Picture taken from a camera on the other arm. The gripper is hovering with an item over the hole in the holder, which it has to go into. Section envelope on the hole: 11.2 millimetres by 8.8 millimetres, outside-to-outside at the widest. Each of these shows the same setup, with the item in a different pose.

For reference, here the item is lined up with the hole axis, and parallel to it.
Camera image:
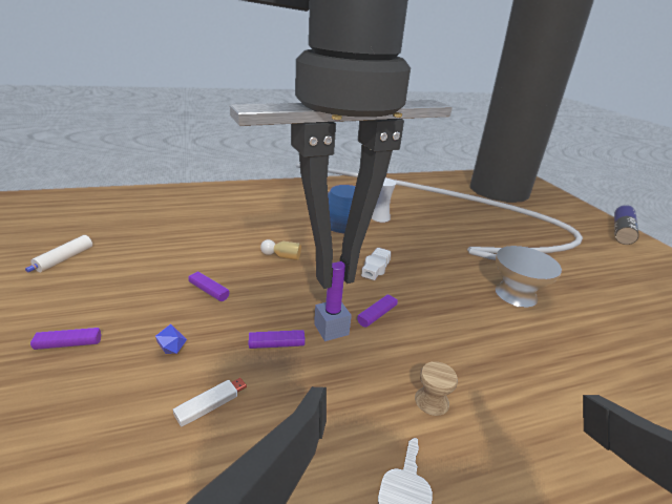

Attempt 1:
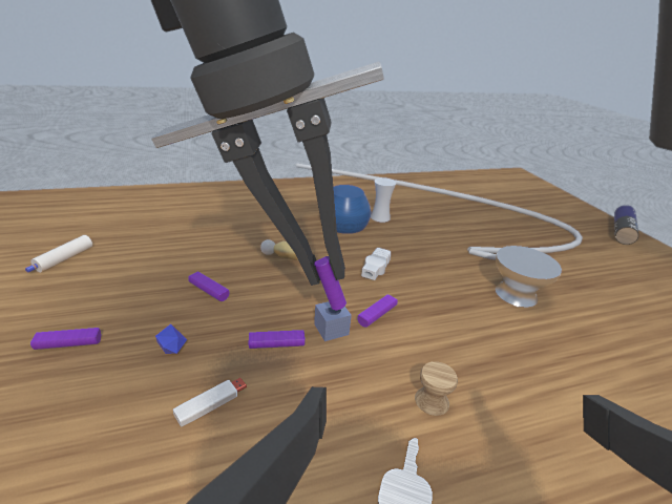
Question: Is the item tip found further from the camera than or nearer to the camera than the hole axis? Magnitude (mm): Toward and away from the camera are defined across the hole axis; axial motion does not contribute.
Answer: 7.3 mm nearer
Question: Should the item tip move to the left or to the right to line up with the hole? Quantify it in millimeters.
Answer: 3.6 mm left
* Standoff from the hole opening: 10.4 mm

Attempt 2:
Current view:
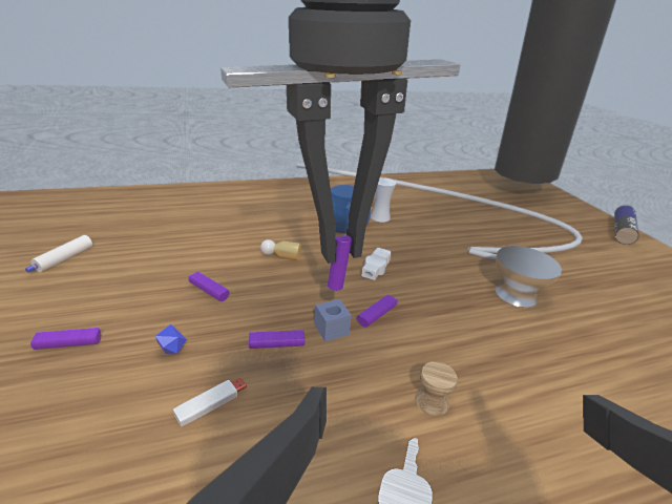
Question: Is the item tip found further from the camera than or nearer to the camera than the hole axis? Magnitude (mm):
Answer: 0.1 mm nearer
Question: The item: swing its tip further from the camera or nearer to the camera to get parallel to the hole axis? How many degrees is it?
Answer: 2° further
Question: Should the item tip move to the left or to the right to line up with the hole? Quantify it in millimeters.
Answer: 0.0 mm
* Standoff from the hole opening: 20.3 mm
